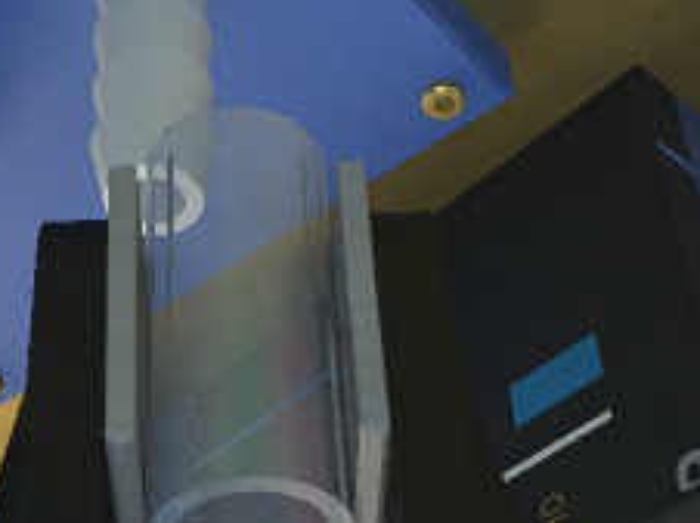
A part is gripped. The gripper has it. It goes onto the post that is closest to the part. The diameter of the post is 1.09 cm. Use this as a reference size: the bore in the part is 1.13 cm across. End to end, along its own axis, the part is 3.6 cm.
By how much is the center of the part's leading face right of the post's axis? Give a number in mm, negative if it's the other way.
6.8
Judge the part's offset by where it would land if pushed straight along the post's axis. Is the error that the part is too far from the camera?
No
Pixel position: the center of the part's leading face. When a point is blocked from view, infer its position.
(235,170)
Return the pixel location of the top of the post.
(153,200)
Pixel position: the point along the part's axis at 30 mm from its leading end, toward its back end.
(248,468)
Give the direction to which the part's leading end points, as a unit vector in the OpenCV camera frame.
[-0.07, -0.82, 0.57]
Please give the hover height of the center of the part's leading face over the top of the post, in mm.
2.7 mm
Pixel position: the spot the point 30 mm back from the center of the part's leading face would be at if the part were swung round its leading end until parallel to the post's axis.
(248,468)
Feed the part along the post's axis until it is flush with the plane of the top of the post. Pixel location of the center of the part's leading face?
(234,147)
